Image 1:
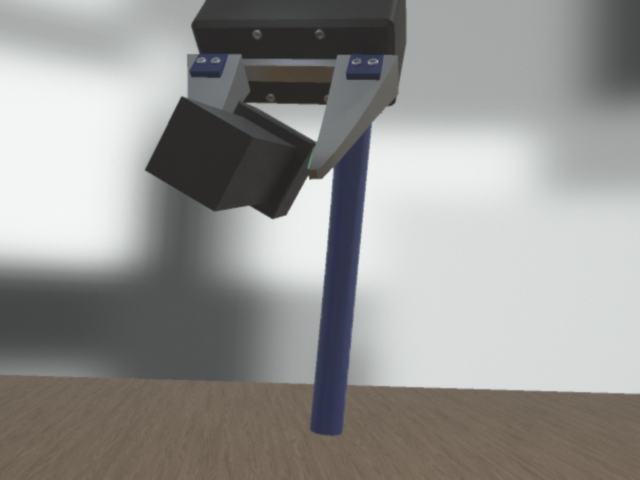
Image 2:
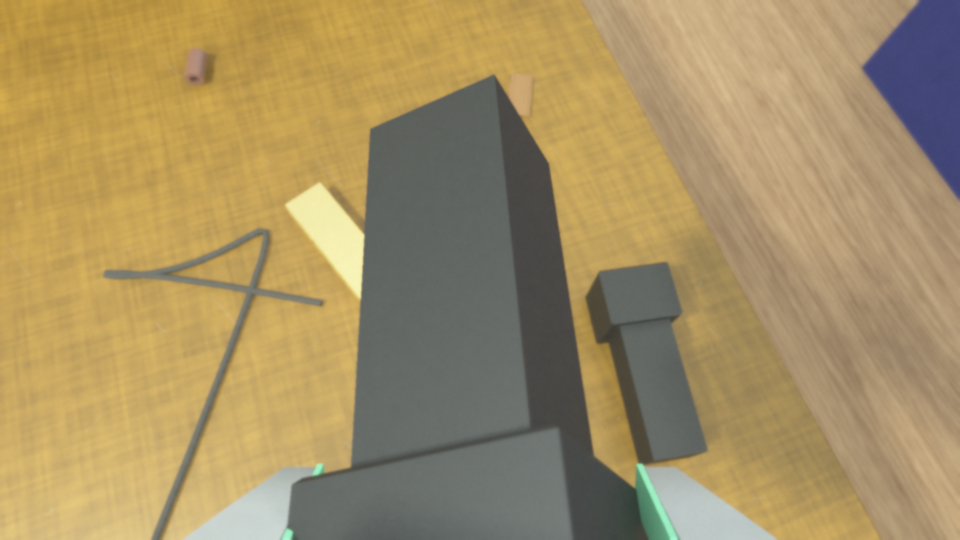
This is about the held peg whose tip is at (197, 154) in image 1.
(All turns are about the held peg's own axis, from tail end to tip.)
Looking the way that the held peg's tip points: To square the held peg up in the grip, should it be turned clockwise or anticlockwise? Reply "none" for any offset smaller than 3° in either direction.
clockwise
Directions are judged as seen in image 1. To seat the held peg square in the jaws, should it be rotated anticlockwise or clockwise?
anticlockwise
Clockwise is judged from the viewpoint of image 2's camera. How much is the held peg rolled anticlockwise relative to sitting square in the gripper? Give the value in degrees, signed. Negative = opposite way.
+27
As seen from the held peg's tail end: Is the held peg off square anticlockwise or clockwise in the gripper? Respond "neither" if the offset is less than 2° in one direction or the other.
anticlockwise
